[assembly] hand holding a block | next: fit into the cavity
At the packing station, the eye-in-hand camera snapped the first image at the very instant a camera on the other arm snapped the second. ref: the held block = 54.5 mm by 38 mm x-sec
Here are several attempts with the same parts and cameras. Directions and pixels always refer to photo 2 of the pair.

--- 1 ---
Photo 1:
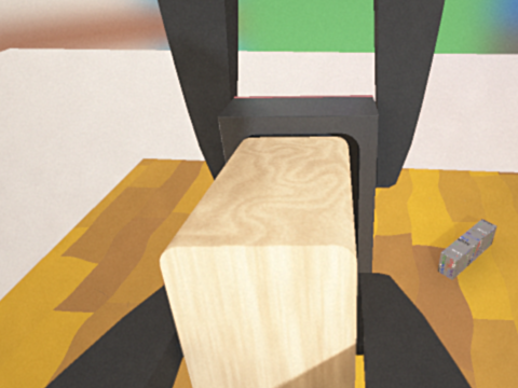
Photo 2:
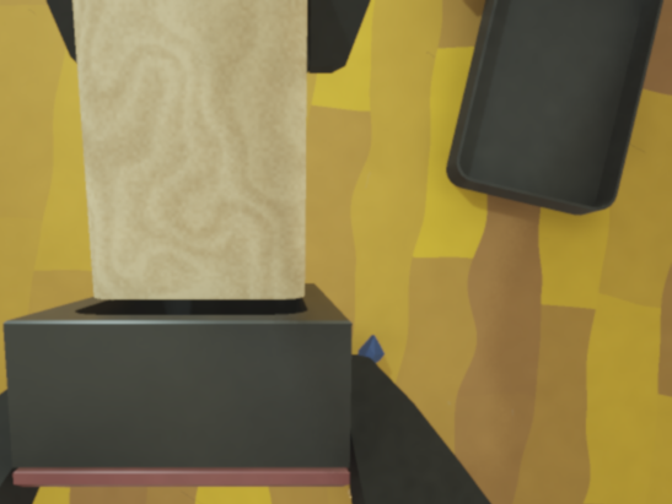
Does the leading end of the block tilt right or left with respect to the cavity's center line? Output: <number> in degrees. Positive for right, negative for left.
1
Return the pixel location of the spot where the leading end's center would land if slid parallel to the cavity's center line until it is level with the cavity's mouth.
(217, 296)

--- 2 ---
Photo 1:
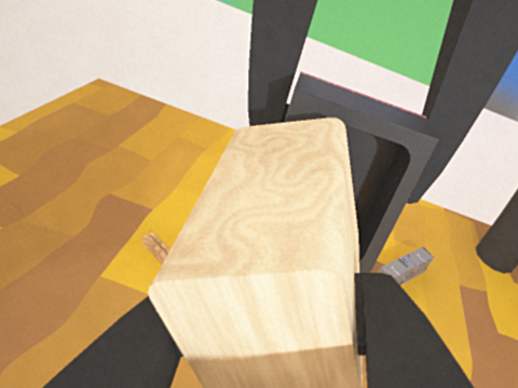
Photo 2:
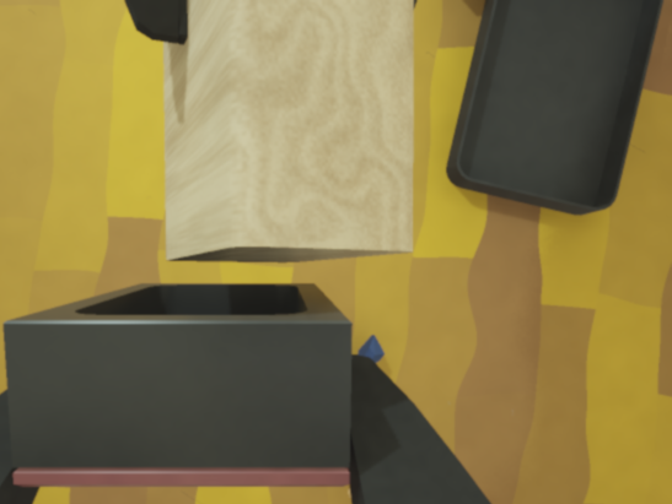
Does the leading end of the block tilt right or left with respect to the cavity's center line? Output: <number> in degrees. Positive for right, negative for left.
0
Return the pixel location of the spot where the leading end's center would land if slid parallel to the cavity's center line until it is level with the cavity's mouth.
(272, 297)

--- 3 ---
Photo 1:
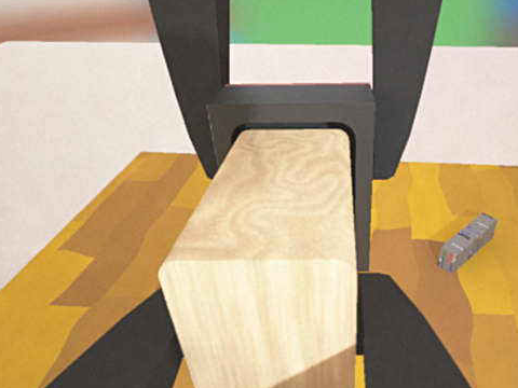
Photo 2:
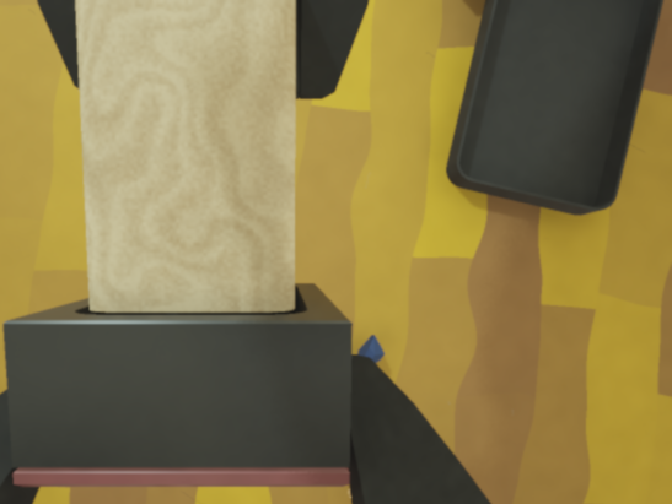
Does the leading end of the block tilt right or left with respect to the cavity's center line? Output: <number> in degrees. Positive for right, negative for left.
0
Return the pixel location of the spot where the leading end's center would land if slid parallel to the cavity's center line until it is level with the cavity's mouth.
(211, 295)
